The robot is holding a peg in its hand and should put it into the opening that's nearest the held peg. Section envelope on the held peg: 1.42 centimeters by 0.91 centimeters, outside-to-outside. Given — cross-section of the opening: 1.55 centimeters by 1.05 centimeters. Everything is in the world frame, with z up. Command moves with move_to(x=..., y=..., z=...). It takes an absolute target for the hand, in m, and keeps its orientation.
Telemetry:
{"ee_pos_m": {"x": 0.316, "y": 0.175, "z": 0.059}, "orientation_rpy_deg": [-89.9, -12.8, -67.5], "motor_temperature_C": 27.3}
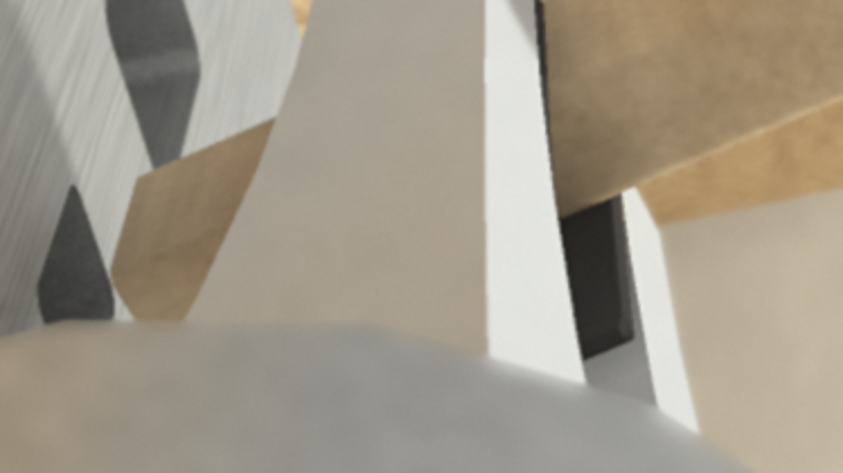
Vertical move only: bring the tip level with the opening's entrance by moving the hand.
move_to(x=0.316, y=0.175, z=0.054)

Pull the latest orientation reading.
[-89.9, -12.8, -67.5]
